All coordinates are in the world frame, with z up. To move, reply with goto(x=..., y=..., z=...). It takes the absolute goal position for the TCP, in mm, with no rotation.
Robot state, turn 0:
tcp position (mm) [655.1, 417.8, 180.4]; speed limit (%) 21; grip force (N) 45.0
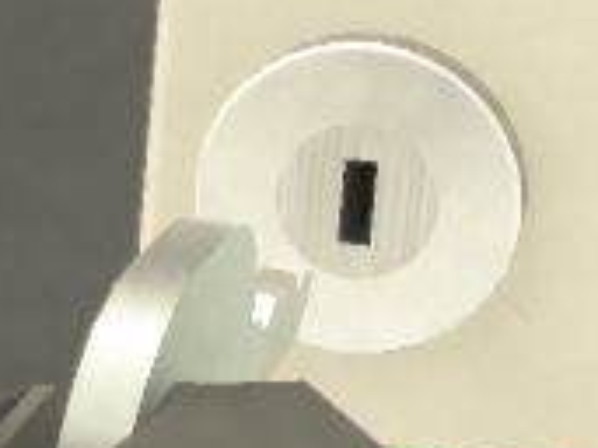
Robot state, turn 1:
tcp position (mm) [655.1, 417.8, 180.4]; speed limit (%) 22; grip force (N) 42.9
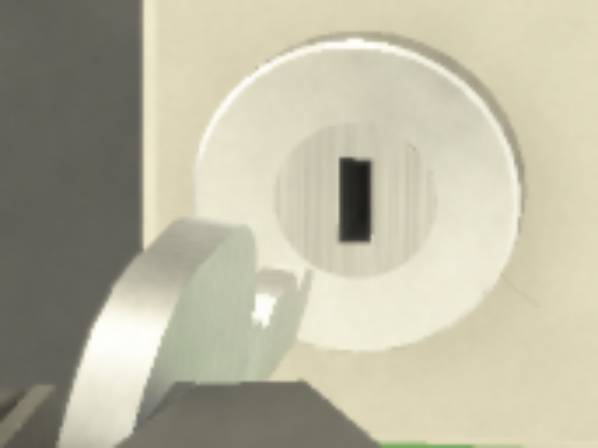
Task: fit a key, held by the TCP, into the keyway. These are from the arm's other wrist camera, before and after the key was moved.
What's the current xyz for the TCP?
[655.1, 417.8, 180.4]
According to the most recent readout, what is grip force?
42.9 N
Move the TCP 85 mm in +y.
goto(x=655.1, y=502.8, z=180.4)
